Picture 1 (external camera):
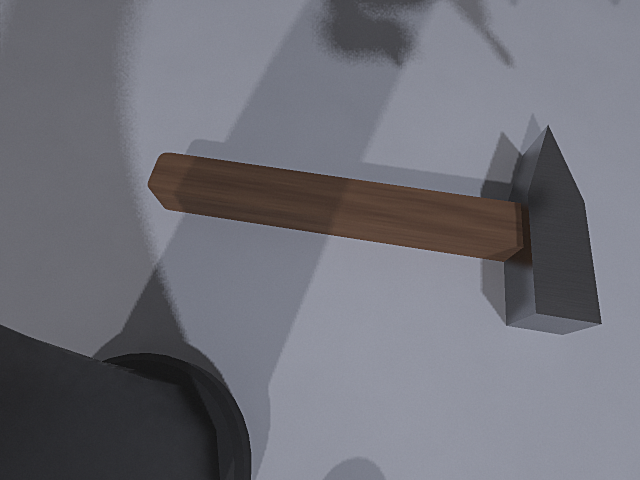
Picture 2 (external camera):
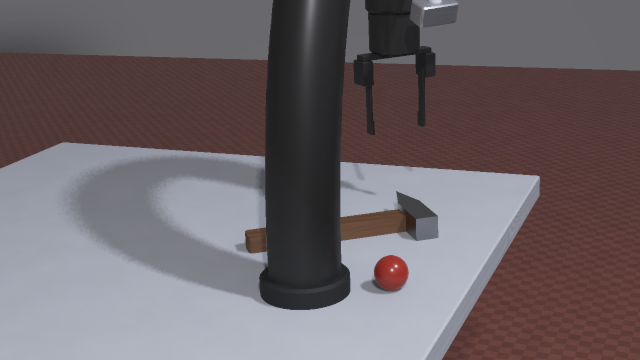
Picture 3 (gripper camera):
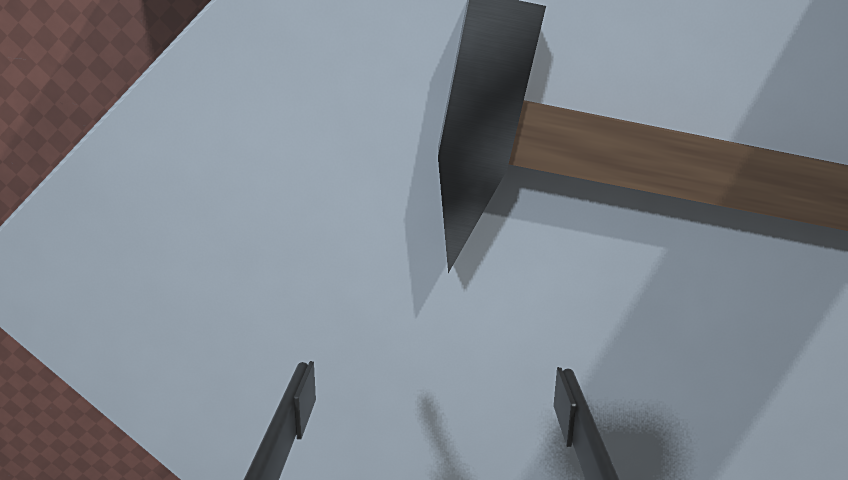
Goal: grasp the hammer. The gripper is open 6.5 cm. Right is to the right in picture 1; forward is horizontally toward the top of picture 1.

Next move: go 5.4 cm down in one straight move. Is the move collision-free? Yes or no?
Yes
